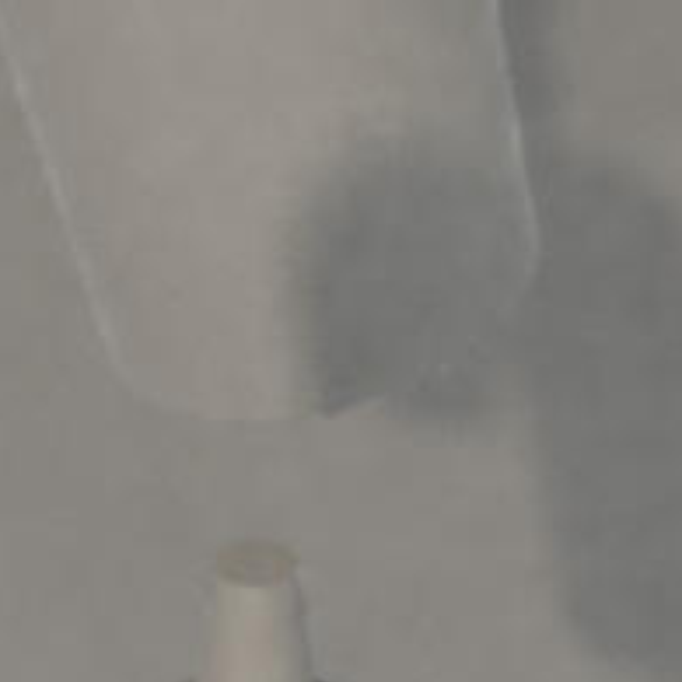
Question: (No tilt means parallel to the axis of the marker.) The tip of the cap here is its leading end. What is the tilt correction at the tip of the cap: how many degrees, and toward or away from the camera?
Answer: 6° toward the camera
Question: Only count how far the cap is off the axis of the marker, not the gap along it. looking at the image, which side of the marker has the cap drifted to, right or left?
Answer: right
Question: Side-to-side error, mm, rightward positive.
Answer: 2.0 mm
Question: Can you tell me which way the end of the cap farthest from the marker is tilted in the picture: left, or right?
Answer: Left
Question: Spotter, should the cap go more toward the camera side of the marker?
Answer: No
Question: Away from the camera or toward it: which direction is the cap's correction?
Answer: Away from the camera.
